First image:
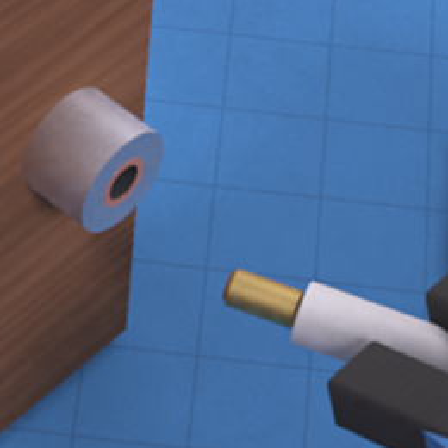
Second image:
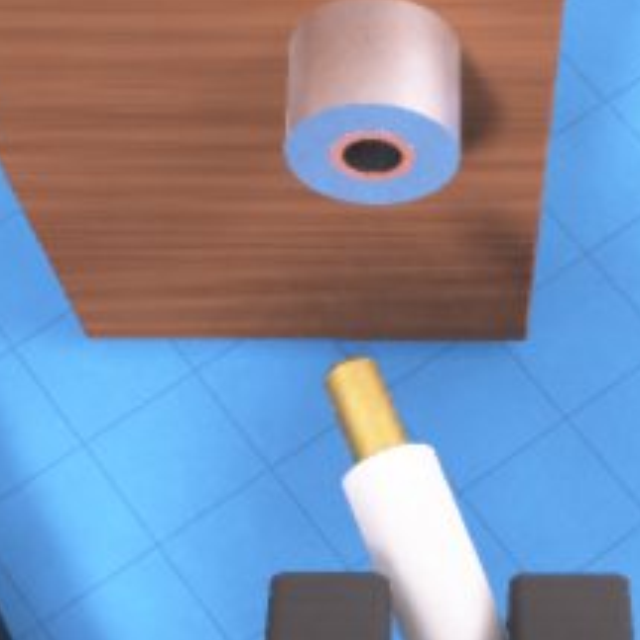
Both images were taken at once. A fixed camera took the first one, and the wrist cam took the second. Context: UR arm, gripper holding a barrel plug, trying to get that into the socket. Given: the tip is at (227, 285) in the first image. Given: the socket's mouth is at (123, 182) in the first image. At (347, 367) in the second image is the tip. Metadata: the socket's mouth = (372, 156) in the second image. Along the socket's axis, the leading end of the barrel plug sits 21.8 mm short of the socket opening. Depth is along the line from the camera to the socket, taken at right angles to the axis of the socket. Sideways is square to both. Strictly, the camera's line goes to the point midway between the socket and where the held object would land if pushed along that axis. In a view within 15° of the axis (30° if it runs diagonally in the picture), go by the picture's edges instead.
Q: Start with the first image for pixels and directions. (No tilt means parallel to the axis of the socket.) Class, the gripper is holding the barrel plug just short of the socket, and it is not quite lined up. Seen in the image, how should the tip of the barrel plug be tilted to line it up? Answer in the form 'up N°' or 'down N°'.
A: up 17°

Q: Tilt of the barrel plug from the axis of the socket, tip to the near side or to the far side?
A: near side

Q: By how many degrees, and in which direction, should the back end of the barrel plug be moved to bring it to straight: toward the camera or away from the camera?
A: 13°, toward the camera

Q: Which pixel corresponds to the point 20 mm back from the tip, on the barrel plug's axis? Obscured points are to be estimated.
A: (364, 334)

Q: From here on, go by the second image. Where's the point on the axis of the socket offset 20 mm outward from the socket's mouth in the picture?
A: (368, 340)

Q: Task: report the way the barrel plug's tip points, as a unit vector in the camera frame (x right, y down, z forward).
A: [-0.36, -0.89, 0.27]

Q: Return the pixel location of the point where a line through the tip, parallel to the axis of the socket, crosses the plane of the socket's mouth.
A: (353, 168)

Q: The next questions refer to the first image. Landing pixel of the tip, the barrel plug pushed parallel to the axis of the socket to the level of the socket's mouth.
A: (113, 199)
